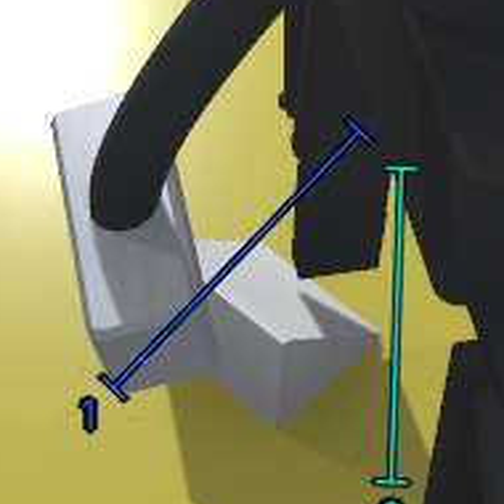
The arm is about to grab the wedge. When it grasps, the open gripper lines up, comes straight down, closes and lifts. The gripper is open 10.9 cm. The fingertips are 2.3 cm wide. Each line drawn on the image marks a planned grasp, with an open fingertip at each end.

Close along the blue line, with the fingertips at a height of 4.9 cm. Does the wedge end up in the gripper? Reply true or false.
false
